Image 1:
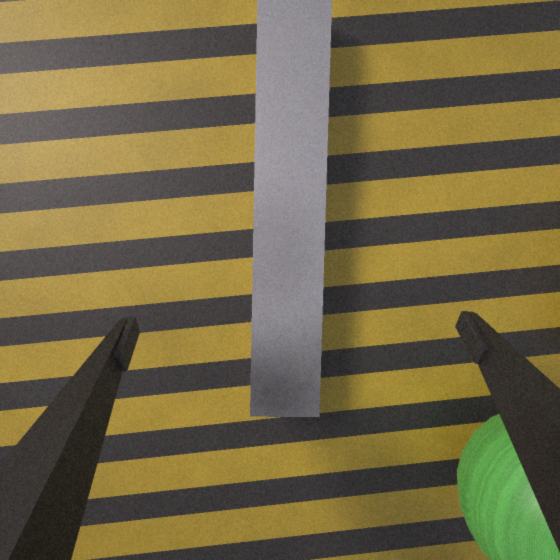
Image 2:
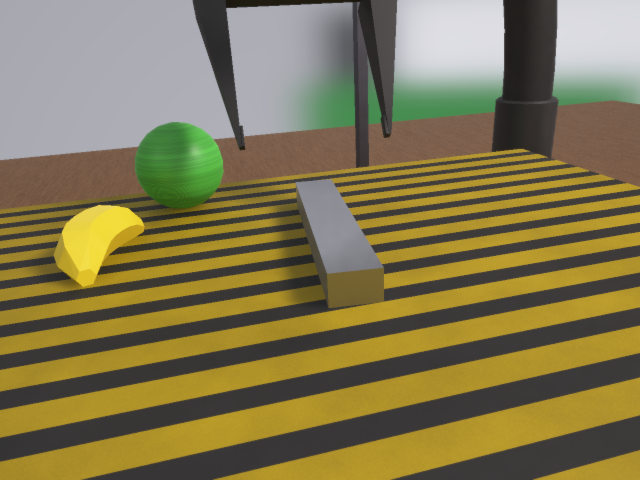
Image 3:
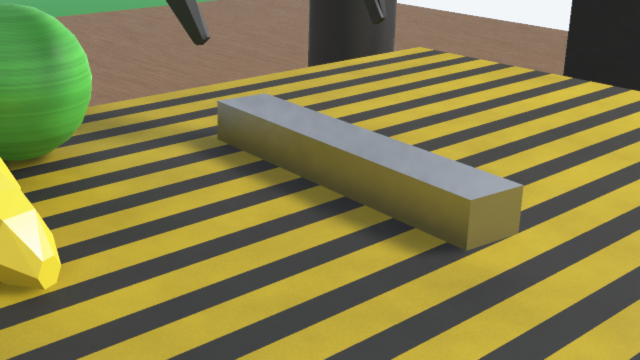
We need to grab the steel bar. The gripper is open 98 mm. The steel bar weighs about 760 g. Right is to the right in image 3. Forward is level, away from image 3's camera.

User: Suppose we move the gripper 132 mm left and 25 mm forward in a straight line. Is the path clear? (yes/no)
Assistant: no
